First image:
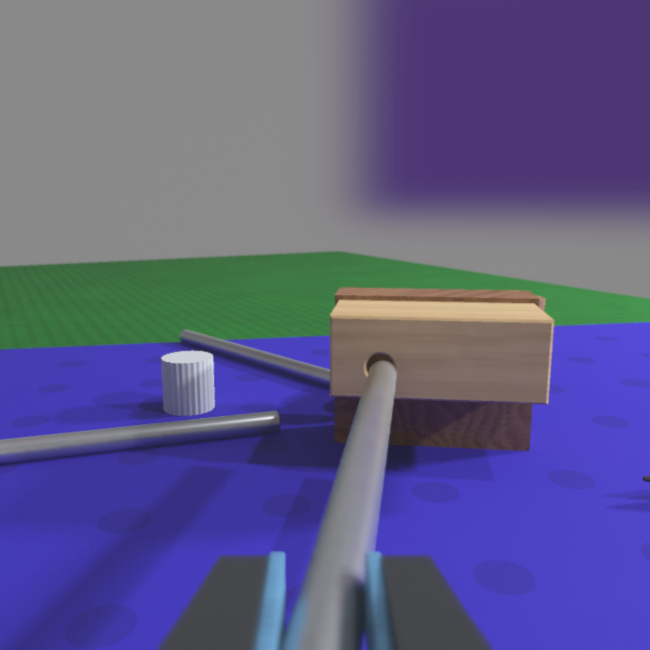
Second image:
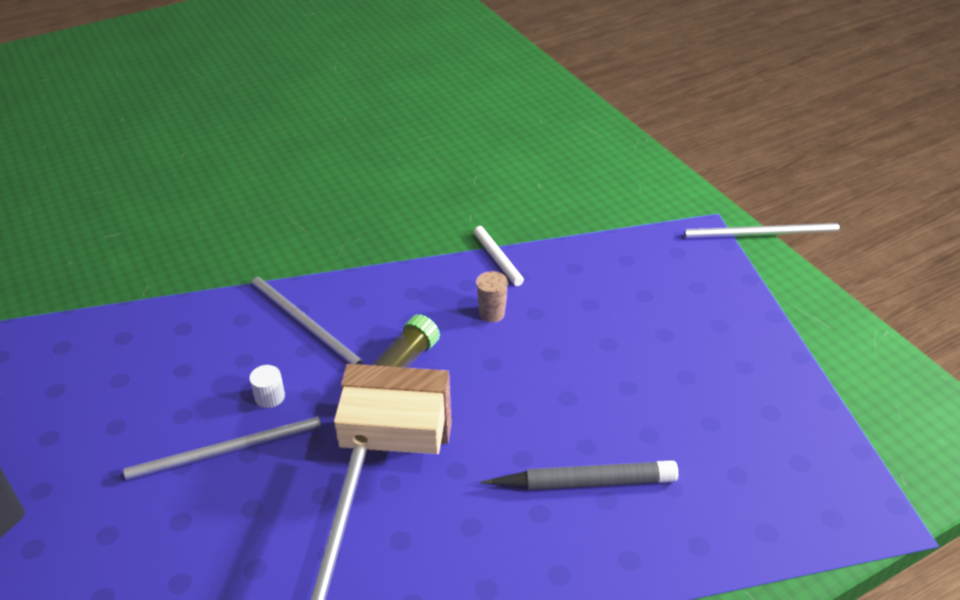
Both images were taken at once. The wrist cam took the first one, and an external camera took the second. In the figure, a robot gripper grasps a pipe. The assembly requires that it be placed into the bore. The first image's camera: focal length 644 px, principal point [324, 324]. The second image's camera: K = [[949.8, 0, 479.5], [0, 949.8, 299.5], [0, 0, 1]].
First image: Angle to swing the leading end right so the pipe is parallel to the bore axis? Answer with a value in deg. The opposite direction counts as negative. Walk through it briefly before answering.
Leading end at [382, 374]
50 mm back along its center line: [372, 422]
If it were straight, that would be at [375, 432]
The difference has a component of 4.9 px left
At about 4.32 px/mm, that's 4.9 / 4.32 = 1.1 mm
Its rear end leans asin(1.1 / 50) = 1° that way, so its leading end points right
Answer: -1
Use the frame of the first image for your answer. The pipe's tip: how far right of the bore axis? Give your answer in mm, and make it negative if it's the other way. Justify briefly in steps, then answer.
Leading end at [382, 374], bore at [379, 367]
Gap along the axis ≈ 7.3 mm
Pushed straight in, it lands at [383, 368]
Its miss has a component of 3.6 px right
Scale that way ≈ 3.14 px/mm
Offset = 3.6 / 3.14 = 1.1 mm
Answer: 1.1
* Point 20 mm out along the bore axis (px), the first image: [377, 385]
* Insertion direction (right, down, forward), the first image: [0.12, -0.20, 0.97]
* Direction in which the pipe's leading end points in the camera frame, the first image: [0.14, -0.15, 0.98]
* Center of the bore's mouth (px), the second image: [360, 439]
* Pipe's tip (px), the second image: [360, 448]
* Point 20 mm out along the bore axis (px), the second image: [354, 463]
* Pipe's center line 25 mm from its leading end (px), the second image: [351, 477]
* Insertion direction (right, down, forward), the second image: [0.10, -0.68, 0.73]
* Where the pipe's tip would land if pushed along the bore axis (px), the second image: [362, 439]
